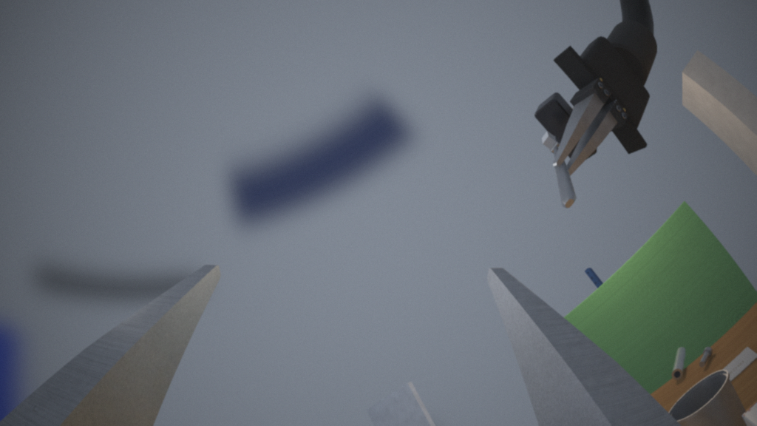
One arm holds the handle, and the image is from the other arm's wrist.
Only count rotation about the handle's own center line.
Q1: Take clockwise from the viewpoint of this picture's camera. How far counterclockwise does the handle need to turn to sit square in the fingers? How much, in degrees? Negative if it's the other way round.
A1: -13
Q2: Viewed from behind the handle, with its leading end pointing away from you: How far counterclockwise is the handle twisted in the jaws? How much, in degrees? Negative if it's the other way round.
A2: -13
